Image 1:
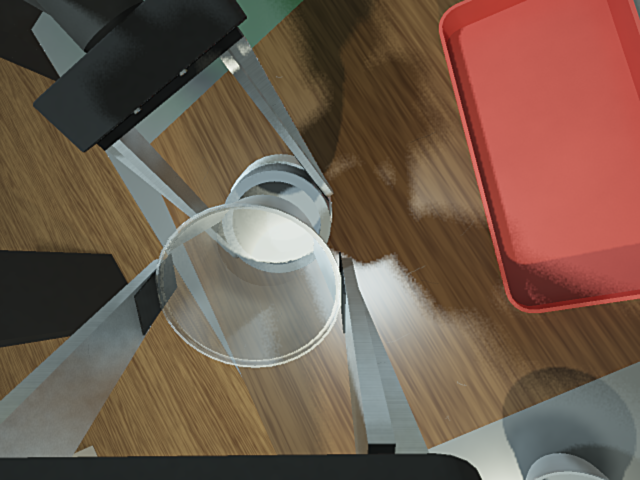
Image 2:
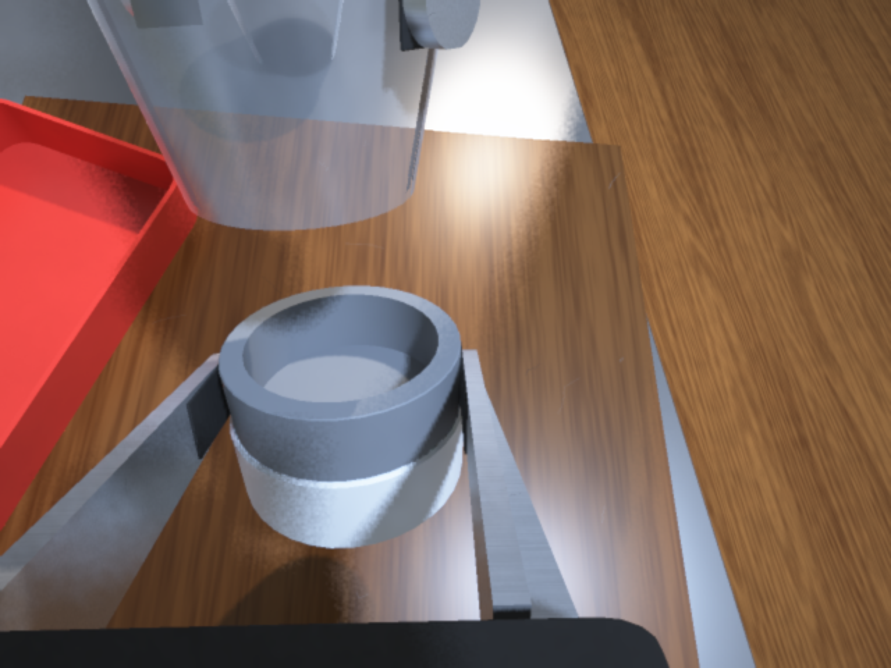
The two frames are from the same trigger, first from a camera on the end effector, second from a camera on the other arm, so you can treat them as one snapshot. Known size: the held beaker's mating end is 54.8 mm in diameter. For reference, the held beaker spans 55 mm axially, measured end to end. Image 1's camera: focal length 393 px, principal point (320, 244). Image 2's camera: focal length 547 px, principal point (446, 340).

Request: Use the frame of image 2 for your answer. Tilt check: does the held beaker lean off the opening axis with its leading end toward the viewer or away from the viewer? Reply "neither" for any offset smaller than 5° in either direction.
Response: neither

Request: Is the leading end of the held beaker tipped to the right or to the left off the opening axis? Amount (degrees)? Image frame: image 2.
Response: 0°

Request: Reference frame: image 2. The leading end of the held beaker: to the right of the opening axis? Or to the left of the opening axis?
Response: left

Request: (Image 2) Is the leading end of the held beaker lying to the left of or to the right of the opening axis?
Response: left

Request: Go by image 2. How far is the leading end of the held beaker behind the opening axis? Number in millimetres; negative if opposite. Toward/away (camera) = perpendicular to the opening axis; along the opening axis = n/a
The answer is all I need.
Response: -5.6

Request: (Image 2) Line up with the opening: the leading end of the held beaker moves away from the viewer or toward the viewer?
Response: away
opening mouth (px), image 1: (276, 224)
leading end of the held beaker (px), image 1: (265, 243)
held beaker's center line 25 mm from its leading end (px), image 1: (259, 262)
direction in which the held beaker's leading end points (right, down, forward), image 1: [0.00, -0.39, 0.92]
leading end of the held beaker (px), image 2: (304, 188)
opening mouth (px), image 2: (342, 340)
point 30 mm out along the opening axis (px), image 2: (332, 251)
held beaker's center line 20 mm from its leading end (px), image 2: (292, 102)
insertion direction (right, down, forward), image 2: [-0.01, 0.83, 0.55]
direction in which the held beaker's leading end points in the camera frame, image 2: [-0.01, 0.83, 0.55]
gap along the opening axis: 50.0 mm
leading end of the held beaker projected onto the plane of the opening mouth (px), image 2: (327, 352)
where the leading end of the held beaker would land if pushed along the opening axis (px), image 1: (275, 214)
